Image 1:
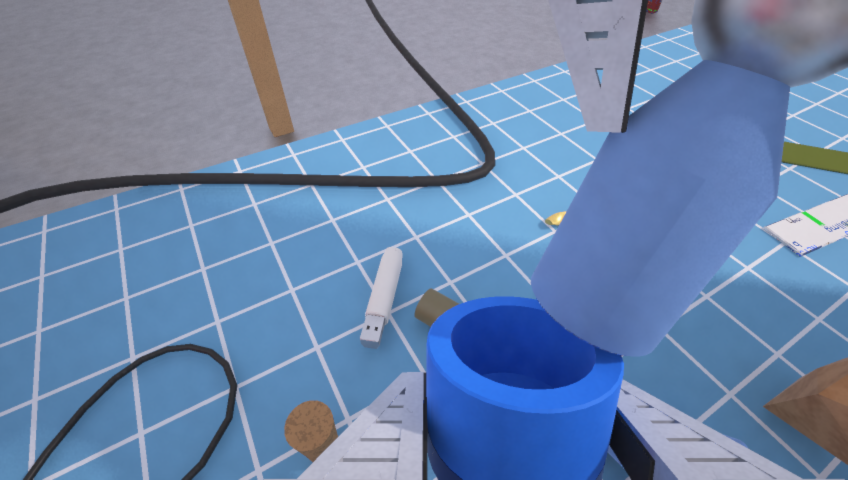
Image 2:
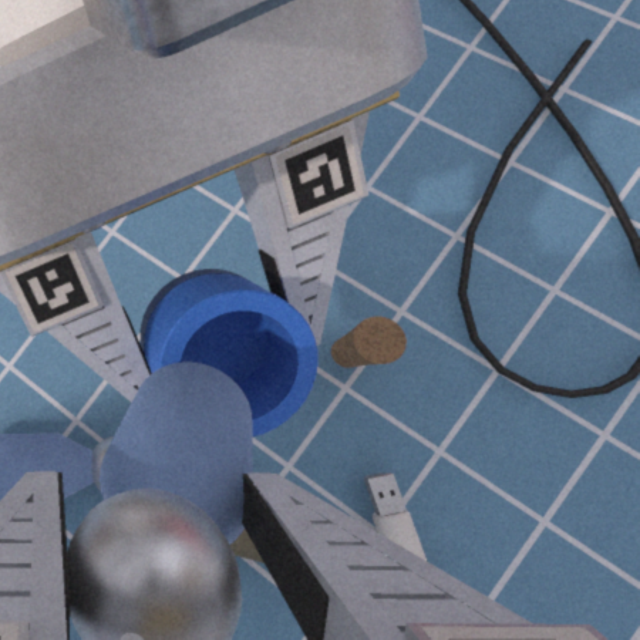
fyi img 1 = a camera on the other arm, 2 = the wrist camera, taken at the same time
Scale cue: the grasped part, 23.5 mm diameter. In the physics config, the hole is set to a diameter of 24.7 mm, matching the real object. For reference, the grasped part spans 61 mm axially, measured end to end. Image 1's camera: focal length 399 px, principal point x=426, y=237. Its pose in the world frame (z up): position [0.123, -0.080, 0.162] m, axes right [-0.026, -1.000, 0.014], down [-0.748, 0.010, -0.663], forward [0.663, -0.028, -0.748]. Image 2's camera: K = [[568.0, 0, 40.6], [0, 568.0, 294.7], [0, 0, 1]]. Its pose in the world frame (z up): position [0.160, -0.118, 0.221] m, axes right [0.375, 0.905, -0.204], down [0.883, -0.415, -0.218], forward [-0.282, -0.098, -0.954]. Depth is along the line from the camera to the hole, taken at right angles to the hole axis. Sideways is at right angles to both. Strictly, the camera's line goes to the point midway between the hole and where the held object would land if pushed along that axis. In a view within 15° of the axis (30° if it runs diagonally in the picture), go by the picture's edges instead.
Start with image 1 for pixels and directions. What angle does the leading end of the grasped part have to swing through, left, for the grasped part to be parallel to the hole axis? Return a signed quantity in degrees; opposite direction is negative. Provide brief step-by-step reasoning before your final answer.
Leading end at x=590, y=308
30 mm back along its center line: x=690, y=155
If it were straight, that would be at x=617, y=139
The difference has a component of 74.9 px right
At about 7.41 px/mm, that's 74.9 / 7.41 = 10.1 mm
Its back end leans asin(10.1 / 30) = 20° that way, so its leading end points left
Answer: -20
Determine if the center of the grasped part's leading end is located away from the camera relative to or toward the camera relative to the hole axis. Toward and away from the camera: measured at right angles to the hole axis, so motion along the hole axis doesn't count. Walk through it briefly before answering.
Image 1: leading end at x=590, y=308, hole at x=520, y=340
Image 2: leading end at x=190, y=416, hole at x=238, y=367
Let g be the gap along the axis, d the offset away from image 1's camera, and s the offset to the right in image 1
s ≈ 10.9 mm
In image 1 it looks 7.6 mm out along the axis: 0.83 g + 0.55 d - 0.05 s = 7.6
In image 2 it looks -13.8 mm across the axis (right is positive): -0.66 d - 0.75 s = -13.8
Solving: g = 4.2 mm, d = 8.5 mm
Answer: away
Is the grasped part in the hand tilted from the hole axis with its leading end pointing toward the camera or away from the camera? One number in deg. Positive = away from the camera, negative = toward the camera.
+2
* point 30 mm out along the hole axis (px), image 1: x=536, y=170
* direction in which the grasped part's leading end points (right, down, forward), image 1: [-0.30, 0.83, 0.47]
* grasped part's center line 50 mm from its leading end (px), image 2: x=151, y=575
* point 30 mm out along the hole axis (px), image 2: x=303, y=435
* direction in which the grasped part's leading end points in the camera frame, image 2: [0.34, -0.20, 0.92]
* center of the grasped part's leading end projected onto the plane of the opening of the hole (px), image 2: x=185, y=407
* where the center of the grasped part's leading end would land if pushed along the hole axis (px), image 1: x=587, y=327
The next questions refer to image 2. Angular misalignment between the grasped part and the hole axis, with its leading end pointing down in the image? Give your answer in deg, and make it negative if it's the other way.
+1
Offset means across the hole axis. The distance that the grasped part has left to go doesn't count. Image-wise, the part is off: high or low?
Low
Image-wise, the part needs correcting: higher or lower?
Higher
